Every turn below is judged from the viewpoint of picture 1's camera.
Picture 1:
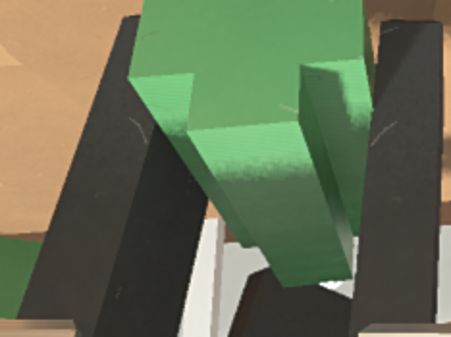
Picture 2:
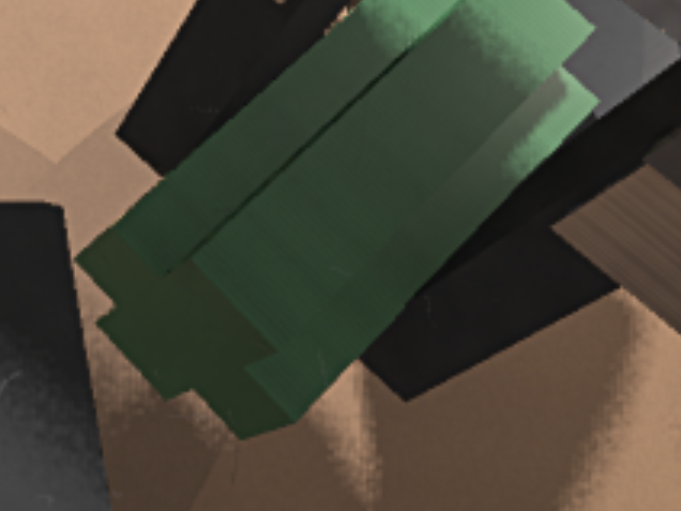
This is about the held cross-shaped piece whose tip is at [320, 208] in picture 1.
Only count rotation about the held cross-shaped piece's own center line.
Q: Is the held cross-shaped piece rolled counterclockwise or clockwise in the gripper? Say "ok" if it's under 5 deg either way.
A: Counterclockwise
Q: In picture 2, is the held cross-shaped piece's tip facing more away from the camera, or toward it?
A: Toward
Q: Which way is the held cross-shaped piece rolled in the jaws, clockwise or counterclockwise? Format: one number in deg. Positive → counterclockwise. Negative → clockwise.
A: 6.7
